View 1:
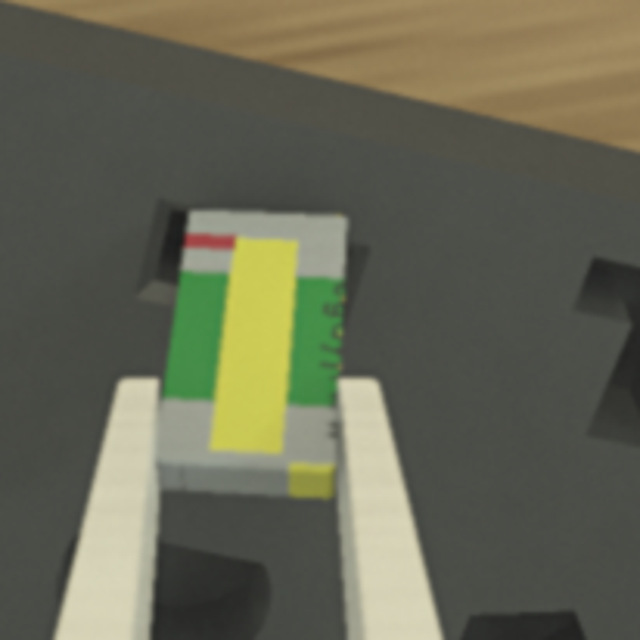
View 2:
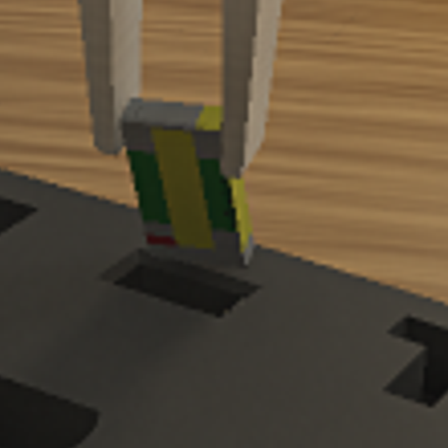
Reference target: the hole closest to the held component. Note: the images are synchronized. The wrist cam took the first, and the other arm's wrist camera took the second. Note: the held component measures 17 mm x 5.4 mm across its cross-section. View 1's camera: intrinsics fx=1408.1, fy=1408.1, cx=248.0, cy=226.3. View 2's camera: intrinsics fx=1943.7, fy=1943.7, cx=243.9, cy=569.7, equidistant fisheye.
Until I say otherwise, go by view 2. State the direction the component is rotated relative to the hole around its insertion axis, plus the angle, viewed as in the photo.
counterclockwise, 13.7°

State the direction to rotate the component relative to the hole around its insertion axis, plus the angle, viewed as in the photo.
clockwise, 13.7°

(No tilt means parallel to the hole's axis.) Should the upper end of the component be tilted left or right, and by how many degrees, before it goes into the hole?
Right, 9.0 degrees

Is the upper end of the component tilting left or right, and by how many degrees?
Left, 9.0 degrees

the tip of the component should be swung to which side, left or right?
left

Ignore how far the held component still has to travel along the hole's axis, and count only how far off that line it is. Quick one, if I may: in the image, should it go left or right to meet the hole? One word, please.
left

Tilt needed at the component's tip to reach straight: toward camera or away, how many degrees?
Toward, 18.8°

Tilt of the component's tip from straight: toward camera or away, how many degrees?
Away, 18.8°

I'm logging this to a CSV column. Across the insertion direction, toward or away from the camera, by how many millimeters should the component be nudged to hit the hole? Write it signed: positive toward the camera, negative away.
6.1

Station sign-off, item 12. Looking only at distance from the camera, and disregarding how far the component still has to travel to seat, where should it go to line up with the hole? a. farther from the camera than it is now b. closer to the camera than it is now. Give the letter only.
b

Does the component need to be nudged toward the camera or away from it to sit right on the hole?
Toward it
